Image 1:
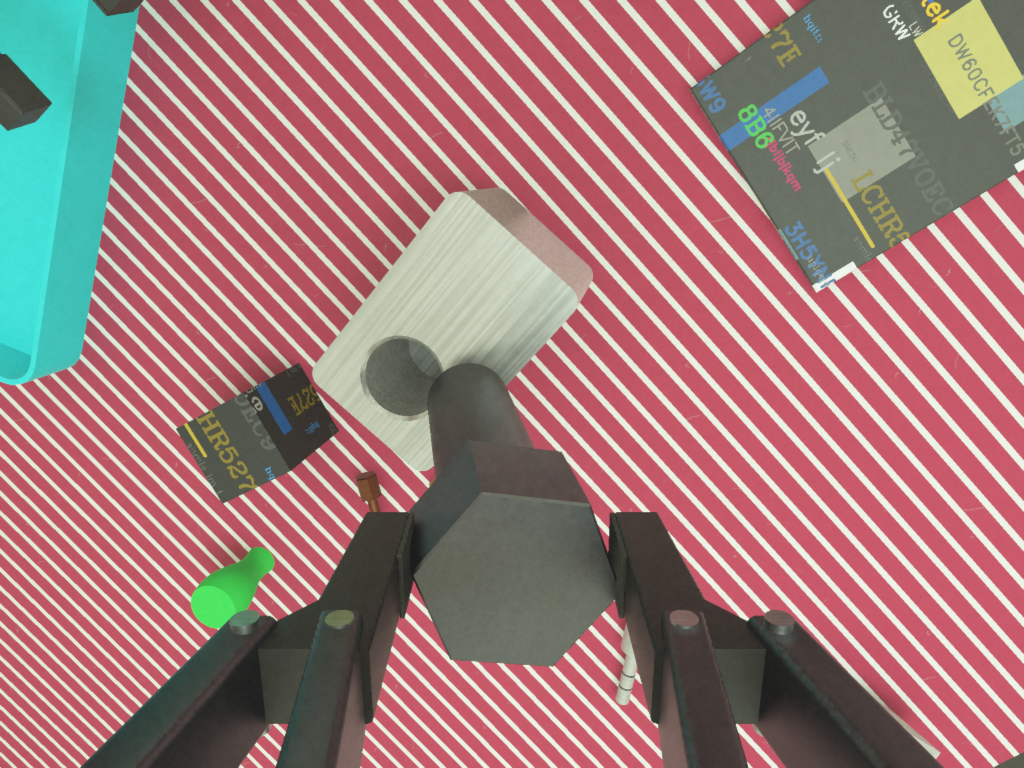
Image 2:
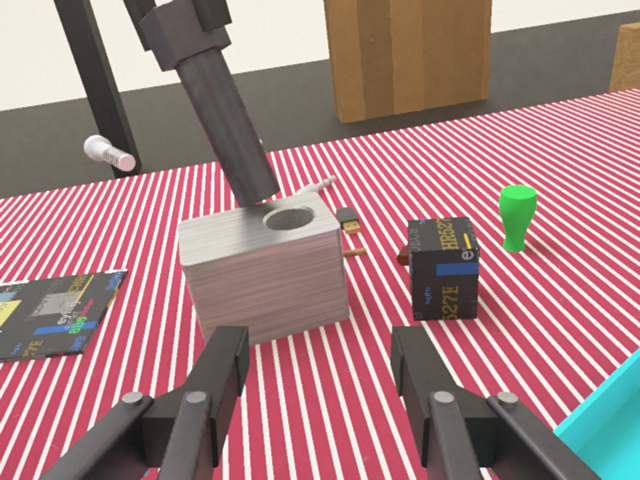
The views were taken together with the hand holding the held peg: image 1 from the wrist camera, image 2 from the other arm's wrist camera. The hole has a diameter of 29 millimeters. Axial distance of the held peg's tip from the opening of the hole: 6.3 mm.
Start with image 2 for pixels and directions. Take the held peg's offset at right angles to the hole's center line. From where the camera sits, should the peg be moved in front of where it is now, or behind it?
in front

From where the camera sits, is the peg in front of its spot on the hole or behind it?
behind

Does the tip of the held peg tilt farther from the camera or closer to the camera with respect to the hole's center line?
Closer

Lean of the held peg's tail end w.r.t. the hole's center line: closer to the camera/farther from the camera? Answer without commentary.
Farther

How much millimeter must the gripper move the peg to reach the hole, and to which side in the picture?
15.4 mm to the right

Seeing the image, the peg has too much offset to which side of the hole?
The left

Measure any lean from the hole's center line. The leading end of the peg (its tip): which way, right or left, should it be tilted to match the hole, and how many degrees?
Left, 13°

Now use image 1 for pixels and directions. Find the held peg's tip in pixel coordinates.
[468, 402]

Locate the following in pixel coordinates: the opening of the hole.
[402, 379]

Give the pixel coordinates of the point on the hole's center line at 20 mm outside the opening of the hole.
[382, 394]

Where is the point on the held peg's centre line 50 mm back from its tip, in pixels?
[483, 457]

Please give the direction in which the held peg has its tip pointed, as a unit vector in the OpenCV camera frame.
[-0.14, -0.29, 0.95]

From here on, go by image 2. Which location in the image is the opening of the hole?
[289, 217]

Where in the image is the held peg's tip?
[259, 197]

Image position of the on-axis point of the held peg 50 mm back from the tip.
[225, 121]

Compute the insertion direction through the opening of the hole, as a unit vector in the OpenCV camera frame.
[0.12, 0.86, 0.49]

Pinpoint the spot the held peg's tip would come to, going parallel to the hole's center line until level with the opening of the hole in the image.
[261, 206]

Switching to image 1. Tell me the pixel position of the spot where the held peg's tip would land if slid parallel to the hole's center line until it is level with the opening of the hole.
[472, 397]

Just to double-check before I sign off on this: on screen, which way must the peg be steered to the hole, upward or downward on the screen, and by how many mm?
Upward, 5.5 mm

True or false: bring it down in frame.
False
